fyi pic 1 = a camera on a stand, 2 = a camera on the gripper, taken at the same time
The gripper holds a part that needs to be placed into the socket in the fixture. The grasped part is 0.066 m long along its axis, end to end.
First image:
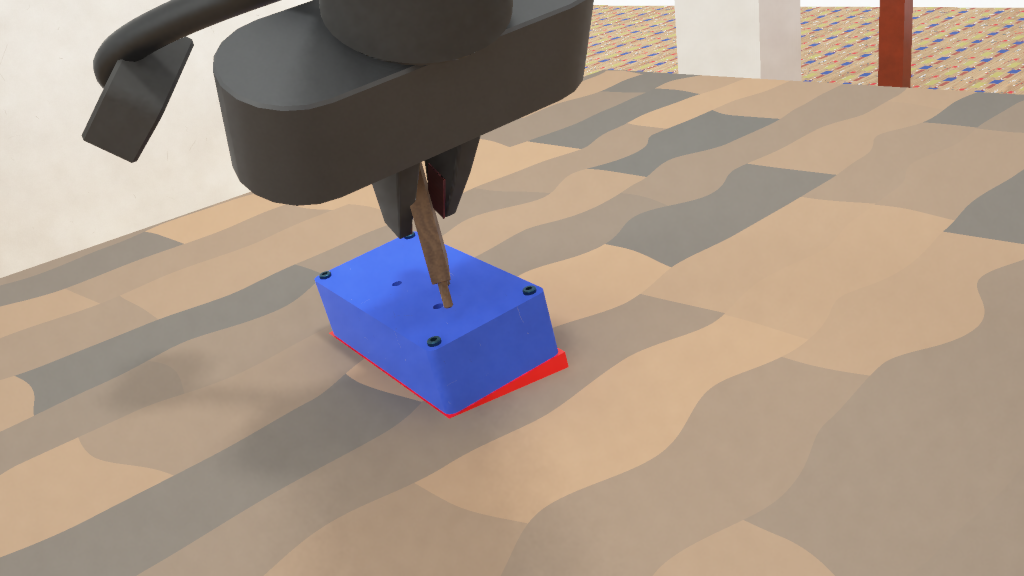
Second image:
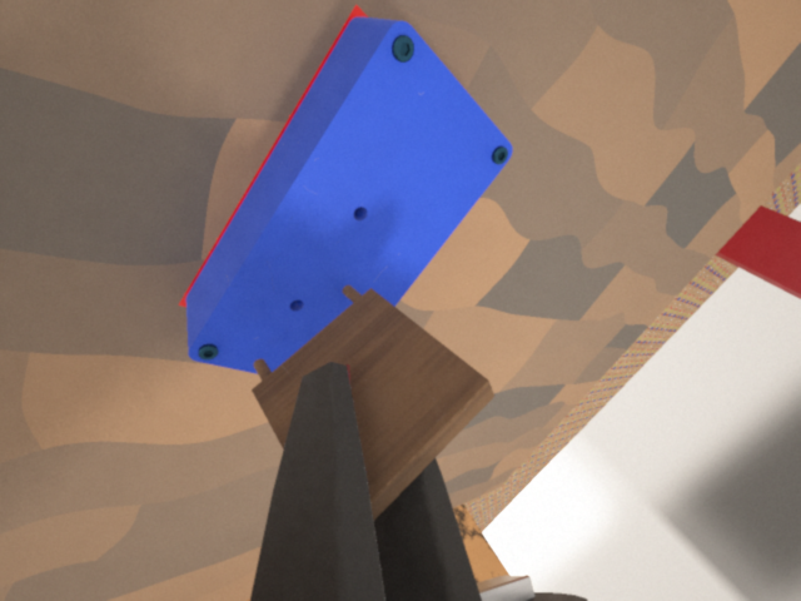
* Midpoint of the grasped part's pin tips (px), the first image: [447, 296]
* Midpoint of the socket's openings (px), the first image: [416, 294]
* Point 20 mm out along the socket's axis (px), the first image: [405, 256]
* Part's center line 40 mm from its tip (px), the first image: [423, 209]
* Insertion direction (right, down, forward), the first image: [0.23, 0.87, 0.44]
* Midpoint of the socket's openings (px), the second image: [327, 261]
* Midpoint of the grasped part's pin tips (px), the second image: [303, 324]
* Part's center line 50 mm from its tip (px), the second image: [382, 416]
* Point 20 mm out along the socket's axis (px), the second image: [346, 294]
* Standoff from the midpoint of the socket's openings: 4.5 mm
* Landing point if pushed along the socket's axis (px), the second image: [300, 317]
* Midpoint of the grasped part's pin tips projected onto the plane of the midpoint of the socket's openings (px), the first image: [450, 304]
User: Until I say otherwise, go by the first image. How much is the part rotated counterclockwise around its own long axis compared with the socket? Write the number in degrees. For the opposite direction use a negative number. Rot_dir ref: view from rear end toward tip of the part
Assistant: -27
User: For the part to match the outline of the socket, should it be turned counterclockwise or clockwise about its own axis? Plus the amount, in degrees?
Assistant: Counterclockwise, 27 deg
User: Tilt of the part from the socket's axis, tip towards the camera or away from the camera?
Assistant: Towards
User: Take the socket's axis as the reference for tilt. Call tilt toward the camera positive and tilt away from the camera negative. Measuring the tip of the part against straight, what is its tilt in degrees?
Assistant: +12°
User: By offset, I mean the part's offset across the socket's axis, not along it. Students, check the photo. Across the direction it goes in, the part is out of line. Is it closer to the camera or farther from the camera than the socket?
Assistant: Closer
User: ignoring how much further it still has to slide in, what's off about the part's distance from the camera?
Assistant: it's too close
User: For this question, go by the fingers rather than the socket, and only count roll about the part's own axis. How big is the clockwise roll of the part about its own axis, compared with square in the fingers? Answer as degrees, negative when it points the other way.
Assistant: +26
